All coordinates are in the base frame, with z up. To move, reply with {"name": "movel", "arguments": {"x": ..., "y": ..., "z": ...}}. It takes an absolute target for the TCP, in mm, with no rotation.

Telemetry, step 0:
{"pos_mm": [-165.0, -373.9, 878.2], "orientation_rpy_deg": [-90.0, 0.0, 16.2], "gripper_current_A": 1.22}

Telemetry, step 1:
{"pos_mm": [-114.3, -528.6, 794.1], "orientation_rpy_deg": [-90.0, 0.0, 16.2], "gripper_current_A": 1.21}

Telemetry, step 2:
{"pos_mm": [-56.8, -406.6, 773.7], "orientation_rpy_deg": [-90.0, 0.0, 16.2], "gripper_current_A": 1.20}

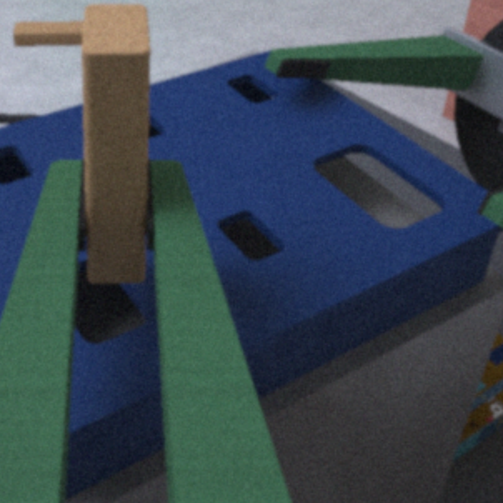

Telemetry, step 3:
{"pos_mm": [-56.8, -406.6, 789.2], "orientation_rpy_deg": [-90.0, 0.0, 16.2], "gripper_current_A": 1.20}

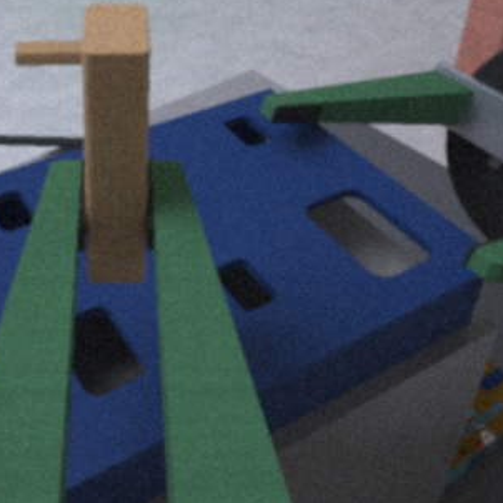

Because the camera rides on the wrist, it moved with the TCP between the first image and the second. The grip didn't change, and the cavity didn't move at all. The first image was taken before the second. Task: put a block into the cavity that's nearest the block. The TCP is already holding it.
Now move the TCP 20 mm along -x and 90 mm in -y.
{"name": "movel", "arguments": {"x": -76.8, "y": -496.6, "z": 789.2}}
